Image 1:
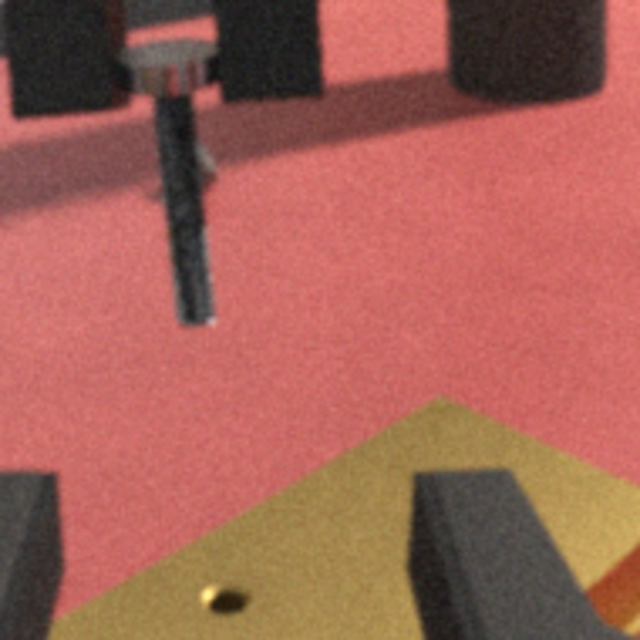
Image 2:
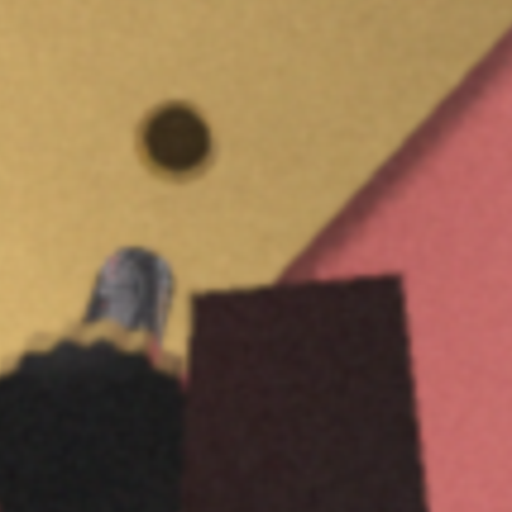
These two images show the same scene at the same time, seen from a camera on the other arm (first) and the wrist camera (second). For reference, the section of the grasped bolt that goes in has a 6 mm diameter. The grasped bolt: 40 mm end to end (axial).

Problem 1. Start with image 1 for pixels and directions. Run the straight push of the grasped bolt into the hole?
Yes. It's lined up and straight, so push it straight in.
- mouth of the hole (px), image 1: (226, 598)
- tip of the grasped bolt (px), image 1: (196, 319)
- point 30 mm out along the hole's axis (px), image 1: (210, 453)
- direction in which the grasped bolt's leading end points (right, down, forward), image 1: [0.08, 0.88, 0.48]
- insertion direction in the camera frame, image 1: [0.08, 0.88, 0.48]
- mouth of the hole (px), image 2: (177, 141)
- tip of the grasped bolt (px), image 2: (136, 280)
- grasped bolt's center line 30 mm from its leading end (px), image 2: (102, 399)
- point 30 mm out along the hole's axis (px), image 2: (157, 211)
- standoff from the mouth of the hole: 53.3 mm
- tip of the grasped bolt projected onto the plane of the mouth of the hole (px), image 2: (176, 141)
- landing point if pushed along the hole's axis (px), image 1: (227, 598)

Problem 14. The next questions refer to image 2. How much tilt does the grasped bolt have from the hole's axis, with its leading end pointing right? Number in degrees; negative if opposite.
0
